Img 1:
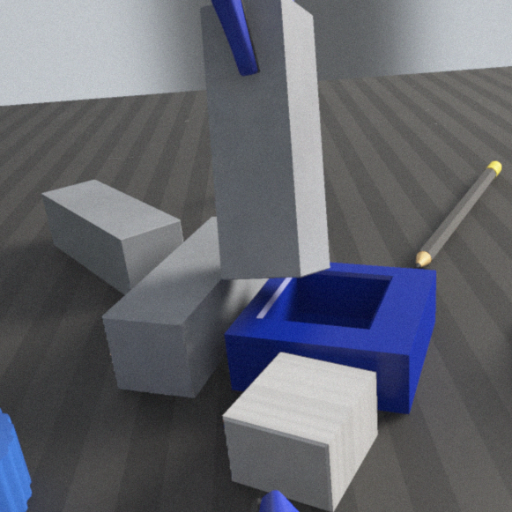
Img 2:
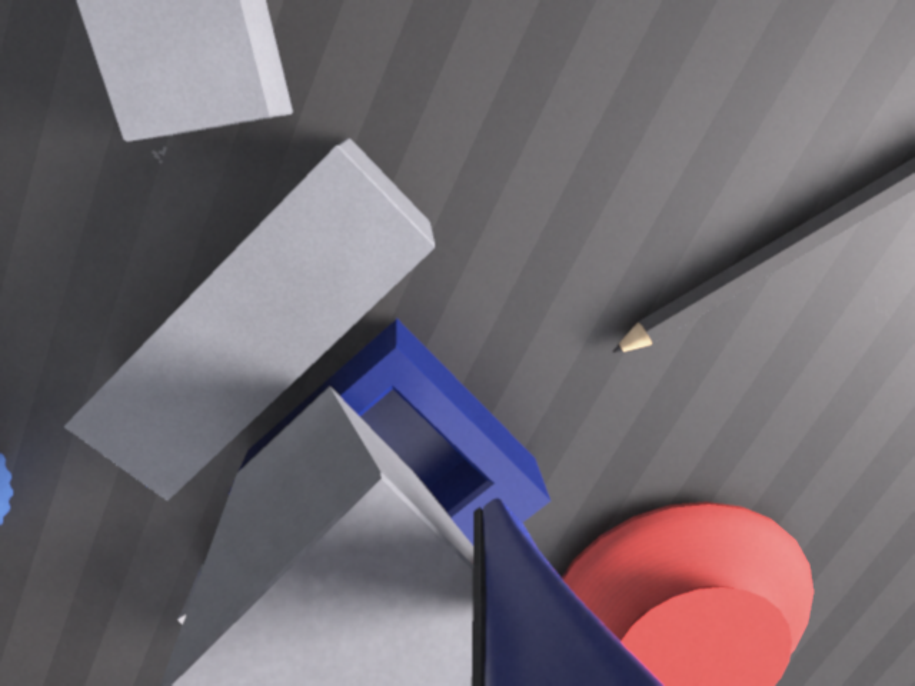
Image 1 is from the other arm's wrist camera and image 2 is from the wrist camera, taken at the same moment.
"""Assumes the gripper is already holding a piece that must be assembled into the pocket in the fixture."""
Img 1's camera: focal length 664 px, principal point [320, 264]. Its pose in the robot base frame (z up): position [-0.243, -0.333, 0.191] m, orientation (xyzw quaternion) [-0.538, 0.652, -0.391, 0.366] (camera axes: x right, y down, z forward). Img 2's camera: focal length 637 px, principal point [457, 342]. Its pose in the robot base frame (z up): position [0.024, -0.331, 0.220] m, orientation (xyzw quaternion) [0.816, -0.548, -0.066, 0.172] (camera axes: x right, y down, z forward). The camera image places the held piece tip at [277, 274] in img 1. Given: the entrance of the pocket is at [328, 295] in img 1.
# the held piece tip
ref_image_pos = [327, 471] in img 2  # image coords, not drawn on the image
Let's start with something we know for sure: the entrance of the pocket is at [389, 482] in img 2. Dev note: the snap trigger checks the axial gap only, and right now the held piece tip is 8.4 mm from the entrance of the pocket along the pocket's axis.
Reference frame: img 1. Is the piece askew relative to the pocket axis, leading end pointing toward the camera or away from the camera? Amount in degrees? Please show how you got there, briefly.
If it were straight, the piece would be seen about 64° from end-on
It's seen about 85° from end-on
Its tail end leans 85 - 64 = 21° away from the camera, so its leading end points toward the camera
Answer: toward, 21°
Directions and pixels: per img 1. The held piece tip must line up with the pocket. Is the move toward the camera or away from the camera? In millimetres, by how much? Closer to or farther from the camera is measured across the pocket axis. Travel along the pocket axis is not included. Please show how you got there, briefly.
Img 1: leading end at [277, 274], pocket at [328, 295]
Img 2: leading end at [327, 471], pocket at [389, 482]
Let g be the gap along the axis, d the offset away from img 1's camera, and s the offset to the right in img 1
s ≈ -15.6 mm
In img 1 it looks 7.8 mm out along the axis: 0.88 g + 0.47 d + 0.02 s = 7.8
In img 2 it looks -2.1 mm out along the axis: 0.54 g - 0.76 d + 0.35 s = -2.1
Solving: g = 8.4 mm, d = 1.5 mm
Answer: toward, 1.5 mm
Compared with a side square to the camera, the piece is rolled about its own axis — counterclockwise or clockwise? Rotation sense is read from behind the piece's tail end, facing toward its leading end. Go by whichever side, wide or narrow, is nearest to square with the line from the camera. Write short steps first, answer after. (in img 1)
Across its leading end, its midline runs from [240, 275] to [316, 272]
Square to the camera, that would run from [236, 277] to [318, 271]
So it's rolled about 24° clockwise
Answer: clockwise
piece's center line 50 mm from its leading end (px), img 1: [266, 115]
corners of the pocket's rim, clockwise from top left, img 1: [295, 269], [389, 277], [366, 327], [261, 316]
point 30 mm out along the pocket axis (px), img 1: [323, 208]
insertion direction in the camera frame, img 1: [0.06, 0.90, 0.43]
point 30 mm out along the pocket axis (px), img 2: [386, 569]
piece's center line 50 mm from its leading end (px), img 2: [346, 551]
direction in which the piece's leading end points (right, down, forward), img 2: [-0.25, -0.03, 0.97]
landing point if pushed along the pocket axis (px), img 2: [331, 451]
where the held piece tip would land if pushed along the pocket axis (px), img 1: [280, 297]
